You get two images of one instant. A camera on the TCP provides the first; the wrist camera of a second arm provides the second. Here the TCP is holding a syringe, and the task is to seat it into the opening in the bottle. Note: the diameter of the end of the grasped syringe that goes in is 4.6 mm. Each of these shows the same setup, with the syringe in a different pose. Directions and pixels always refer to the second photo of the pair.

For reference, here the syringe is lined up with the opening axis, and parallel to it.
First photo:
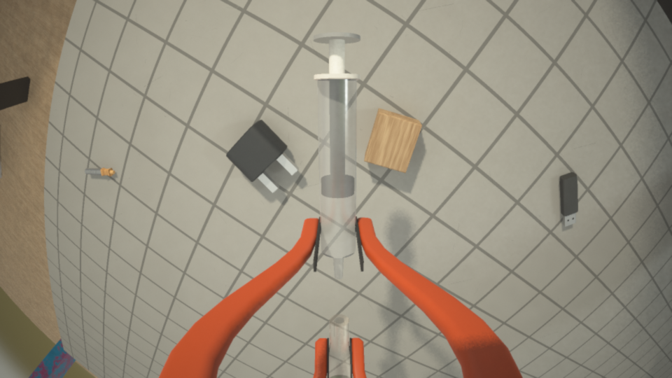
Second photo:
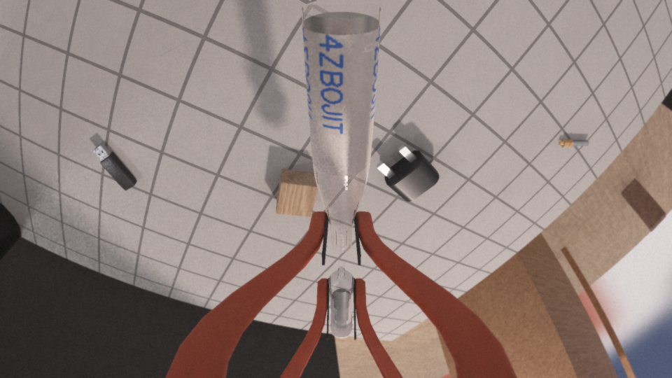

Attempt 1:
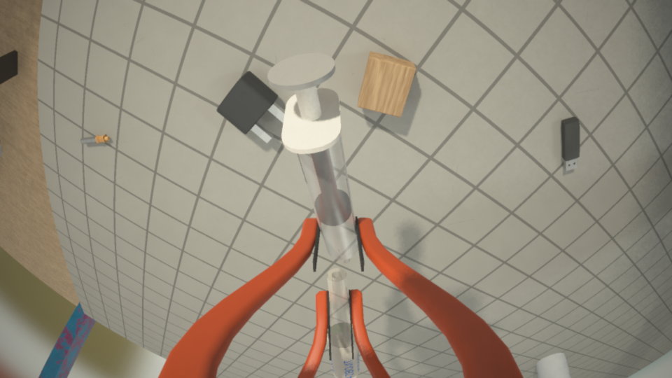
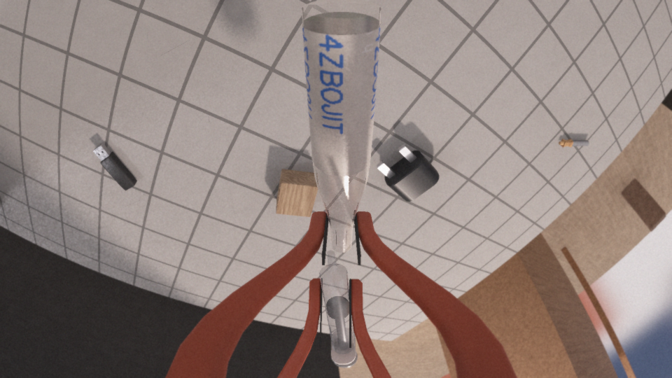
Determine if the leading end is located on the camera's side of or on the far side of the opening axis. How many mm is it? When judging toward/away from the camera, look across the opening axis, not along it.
0.7 mm to the far side

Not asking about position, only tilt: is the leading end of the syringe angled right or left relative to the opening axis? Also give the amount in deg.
4° left

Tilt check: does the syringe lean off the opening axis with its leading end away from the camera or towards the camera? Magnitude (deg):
19° away

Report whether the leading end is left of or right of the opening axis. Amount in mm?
5.2 mm left

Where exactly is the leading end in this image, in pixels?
(330,252)

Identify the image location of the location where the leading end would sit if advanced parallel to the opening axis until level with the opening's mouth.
(330,242)

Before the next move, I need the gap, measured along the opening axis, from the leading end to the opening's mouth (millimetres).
9.0

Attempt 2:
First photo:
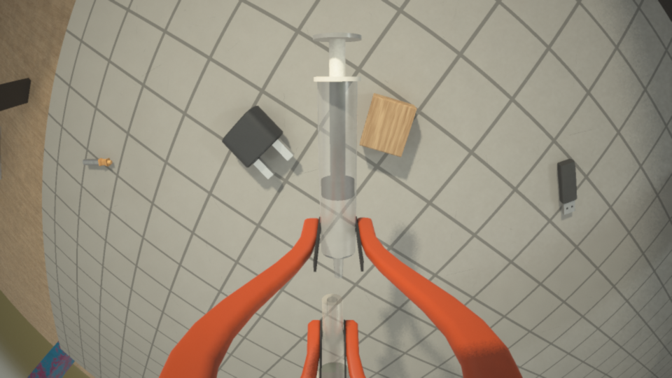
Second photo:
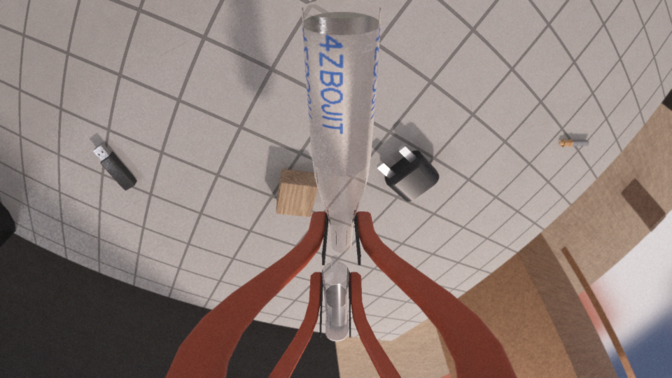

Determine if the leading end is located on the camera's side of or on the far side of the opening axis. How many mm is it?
0.0 mm

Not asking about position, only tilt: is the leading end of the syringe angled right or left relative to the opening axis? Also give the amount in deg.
0°

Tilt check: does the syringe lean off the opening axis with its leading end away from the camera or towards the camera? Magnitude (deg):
4° away

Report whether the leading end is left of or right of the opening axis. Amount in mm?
3.1 mm left

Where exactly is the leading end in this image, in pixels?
(335,258)

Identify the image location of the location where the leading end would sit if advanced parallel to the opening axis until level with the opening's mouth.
(334,244)

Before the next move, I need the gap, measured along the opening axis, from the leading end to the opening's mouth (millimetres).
13.2

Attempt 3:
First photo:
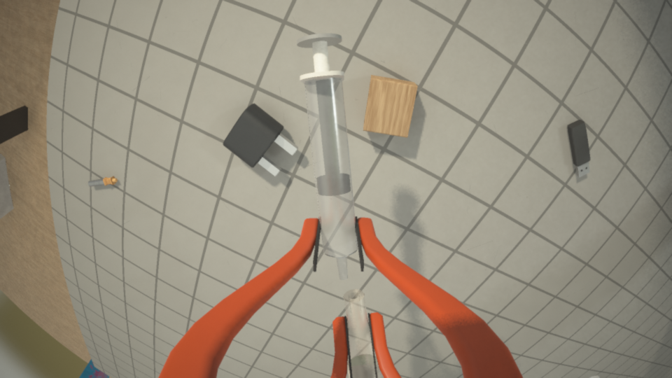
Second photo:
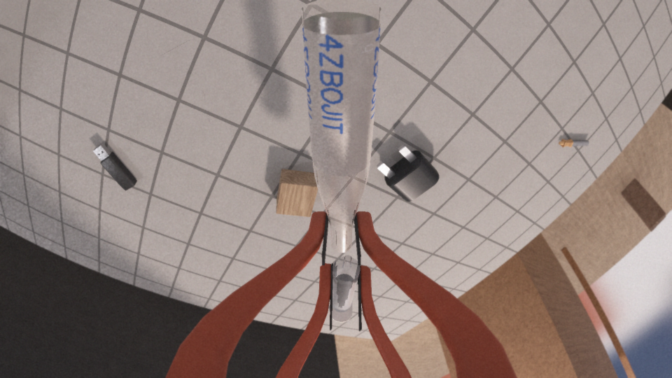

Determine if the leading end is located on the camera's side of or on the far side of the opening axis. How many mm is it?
1.1 mm to the camera's side

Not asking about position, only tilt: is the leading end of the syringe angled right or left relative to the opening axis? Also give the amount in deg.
2° right

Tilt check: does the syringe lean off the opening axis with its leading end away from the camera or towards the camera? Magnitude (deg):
6° towards

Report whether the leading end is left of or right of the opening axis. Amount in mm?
3.2 mm right

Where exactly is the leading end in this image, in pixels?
(348,258)

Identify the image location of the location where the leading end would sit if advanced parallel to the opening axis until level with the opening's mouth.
(348,245)

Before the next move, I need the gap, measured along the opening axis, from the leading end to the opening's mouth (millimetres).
11.6

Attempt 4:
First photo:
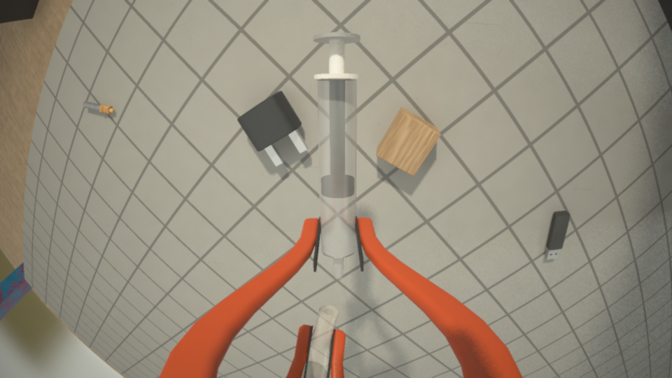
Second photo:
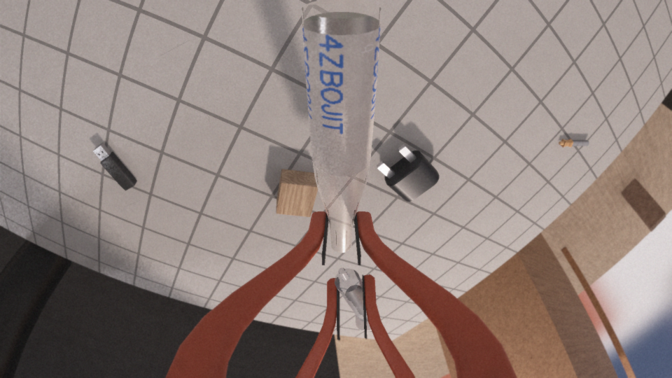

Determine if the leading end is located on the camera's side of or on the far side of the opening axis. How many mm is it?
1.9 mm to the camera's side

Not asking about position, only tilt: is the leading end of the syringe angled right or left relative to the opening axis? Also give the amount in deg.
13° left

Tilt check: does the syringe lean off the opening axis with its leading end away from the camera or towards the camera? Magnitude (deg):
4° towards

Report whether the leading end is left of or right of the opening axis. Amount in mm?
0.2 mm right

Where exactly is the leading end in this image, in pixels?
(341,270)

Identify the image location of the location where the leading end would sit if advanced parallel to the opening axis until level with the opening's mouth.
(341,247)

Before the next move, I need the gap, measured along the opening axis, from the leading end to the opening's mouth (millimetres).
23.5
